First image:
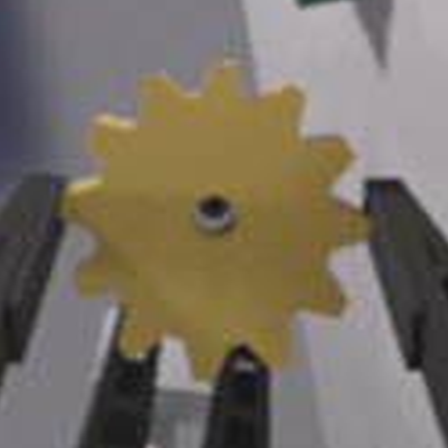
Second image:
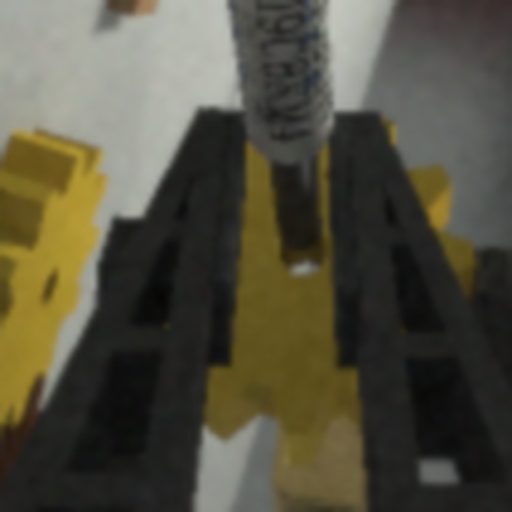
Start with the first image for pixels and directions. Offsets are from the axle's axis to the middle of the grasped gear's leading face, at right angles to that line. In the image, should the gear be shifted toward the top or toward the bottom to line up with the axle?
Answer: Toward the bottom

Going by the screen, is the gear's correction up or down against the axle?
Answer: The correction is down on the screen.
